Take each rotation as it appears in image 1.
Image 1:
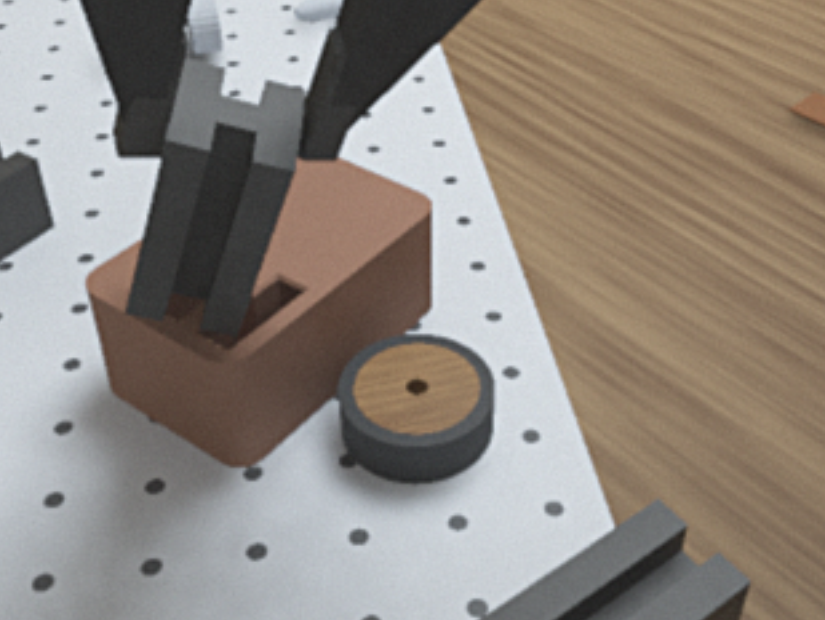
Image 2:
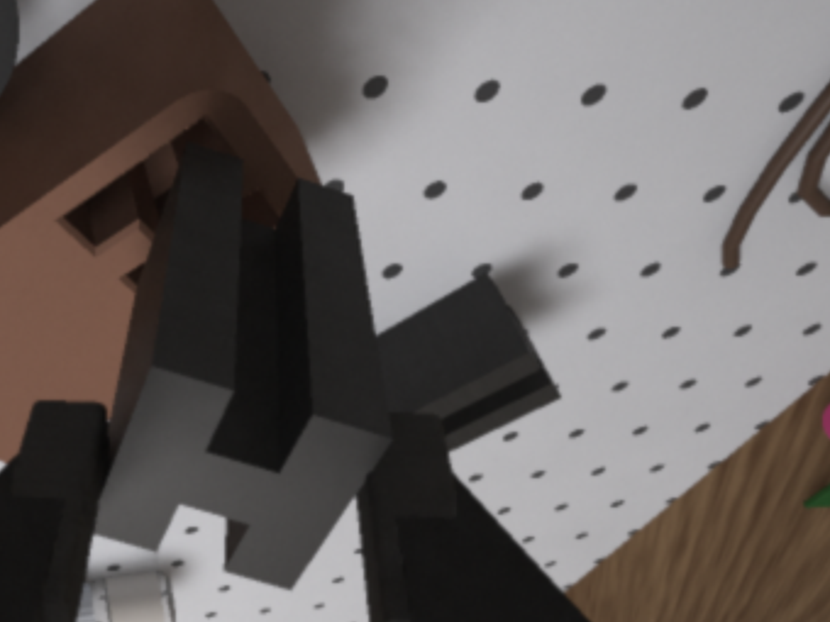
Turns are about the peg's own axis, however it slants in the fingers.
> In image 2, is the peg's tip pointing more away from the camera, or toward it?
away
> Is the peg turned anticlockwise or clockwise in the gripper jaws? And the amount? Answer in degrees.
19° clockwise
